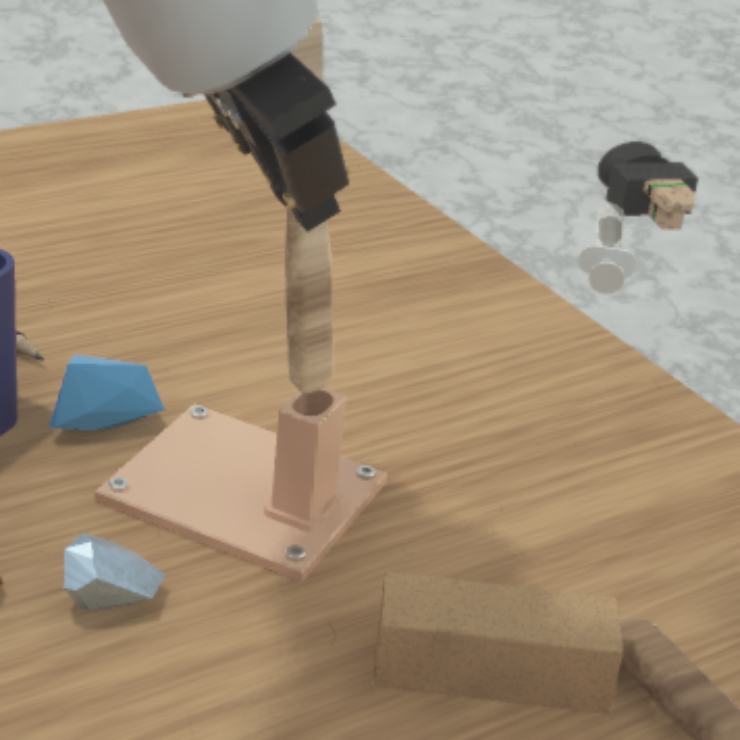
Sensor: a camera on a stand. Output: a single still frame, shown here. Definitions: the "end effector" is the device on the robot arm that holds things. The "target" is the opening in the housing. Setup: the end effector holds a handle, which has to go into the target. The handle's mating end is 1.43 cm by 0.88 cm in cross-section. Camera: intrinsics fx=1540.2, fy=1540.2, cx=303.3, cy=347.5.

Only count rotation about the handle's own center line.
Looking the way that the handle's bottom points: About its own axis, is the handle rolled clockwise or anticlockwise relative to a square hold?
Anticlockwise
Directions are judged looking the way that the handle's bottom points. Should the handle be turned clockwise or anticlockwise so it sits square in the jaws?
Clockwise
